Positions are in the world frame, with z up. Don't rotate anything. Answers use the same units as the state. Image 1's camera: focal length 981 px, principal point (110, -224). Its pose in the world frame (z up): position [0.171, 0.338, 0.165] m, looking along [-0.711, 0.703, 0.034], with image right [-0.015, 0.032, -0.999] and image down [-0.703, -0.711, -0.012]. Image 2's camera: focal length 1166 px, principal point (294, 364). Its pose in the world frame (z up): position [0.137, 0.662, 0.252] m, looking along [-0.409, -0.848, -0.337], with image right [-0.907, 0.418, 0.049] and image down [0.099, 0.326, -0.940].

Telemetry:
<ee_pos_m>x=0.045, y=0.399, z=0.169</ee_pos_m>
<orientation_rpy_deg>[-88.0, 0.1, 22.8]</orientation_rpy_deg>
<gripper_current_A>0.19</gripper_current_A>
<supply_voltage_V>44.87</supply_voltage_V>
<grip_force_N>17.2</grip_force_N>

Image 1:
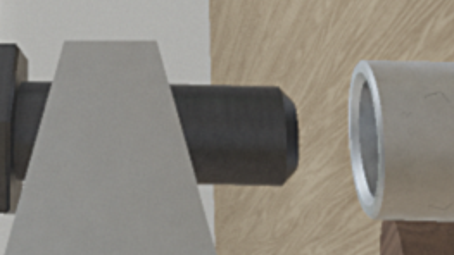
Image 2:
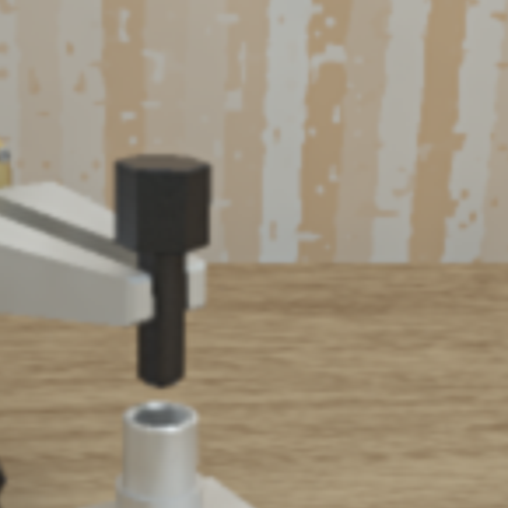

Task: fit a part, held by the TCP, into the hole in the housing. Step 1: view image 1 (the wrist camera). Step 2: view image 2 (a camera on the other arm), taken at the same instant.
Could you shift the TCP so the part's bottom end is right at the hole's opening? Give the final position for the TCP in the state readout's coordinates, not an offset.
x=0.045, y=0.399, z=0.160
